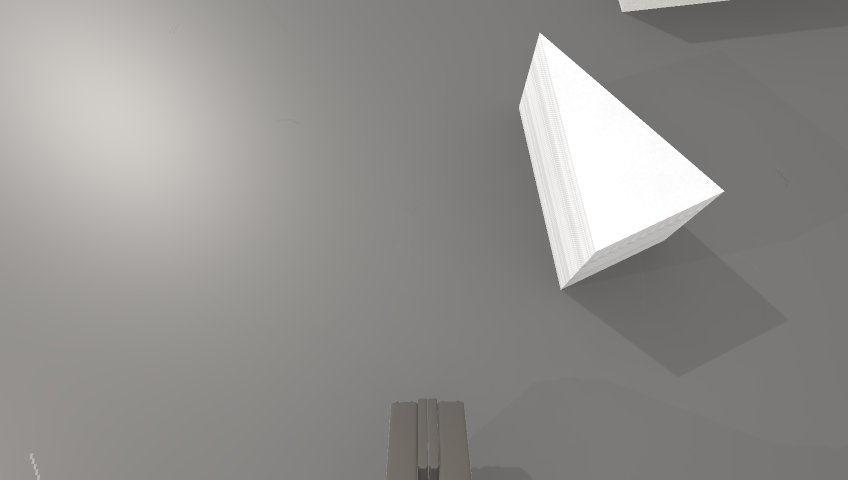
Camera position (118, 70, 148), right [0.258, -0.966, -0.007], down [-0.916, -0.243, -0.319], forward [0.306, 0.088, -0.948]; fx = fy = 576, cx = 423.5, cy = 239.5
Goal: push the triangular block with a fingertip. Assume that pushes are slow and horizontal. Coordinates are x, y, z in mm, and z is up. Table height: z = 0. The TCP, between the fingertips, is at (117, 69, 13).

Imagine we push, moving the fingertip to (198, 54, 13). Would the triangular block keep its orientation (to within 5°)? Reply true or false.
false

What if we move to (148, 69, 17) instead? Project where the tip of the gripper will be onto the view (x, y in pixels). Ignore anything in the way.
(462, 299)

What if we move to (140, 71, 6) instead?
(444, 339)

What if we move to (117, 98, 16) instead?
(305, 402)
